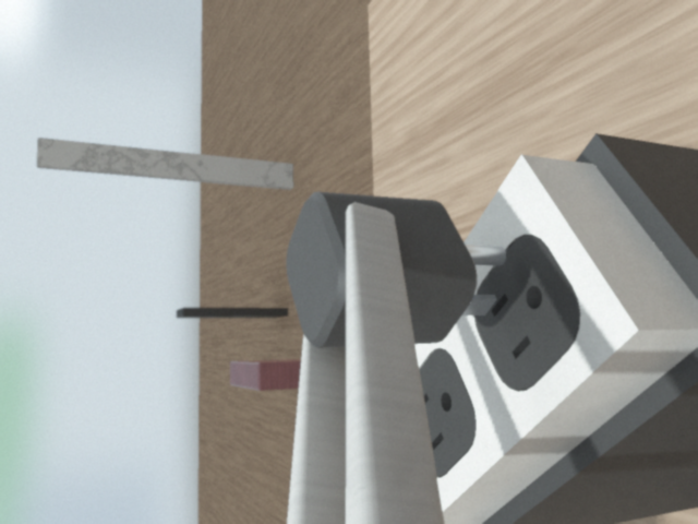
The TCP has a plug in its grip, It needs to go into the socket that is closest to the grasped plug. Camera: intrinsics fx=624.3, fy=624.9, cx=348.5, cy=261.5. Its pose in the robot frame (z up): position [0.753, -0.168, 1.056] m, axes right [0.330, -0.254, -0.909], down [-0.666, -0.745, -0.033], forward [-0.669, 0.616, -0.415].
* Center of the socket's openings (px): [520, 313]
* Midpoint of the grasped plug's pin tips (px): [490, 272]
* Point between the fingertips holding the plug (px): [347, 257]
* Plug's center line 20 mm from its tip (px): [421, 271]
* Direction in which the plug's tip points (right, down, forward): [0.91, 0.02, 0.42]
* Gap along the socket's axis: 2.7 mm
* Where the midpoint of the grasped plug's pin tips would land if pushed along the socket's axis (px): [498, 272]
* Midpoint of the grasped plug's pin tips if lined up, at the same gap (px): [511, 313]
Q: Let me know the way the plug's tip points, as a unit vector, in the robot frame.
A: [0.00, 0.01, -1.00]
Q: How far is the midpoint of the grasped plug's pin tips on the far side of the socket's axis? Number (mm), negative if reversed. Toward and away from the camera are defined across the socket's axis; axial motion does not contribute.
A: 8.3
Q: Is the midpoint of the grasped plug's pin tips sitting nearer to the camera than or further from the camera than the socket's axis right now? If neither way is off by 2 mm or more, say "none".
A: Further
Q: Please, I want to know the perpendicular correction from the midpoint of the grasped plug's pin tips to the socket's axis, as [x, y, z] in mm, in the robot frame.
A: [0.1, -12.9, 0.0]
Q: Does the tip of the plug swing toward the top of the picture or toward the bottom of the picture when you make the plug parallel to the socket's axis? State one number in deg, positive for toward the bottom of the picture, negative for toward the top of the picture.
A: 1
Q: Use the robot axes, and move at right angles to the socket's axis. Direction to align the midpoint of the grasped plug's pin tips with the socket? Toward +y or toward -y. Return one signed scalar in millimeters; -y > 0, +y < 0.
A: 12.9
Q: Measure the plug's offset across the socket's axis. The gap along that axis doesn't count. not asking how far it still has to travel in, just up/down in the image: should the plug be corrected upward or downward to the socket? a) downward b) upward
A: a
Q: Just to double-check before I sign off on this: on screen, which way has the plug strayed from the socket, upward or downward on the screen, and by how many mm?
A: Upward, 9.8 mm
